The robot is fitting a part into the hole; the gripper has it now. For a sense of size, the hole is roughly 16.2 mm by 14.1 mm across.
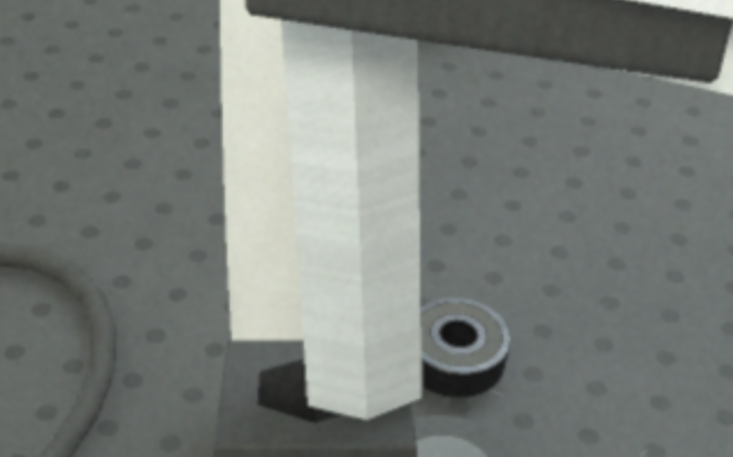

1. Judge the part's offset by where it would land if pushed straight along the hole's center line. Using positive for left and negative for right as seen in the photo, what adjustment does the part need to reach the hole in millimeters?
+5.8 mm
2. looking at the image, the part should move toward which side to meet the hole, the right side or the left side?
the left side
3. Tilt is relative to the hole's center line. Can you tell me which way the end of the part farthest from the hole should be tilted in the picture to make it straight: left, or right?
Right
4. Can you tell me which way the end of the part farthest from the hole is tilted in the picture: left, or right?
Left
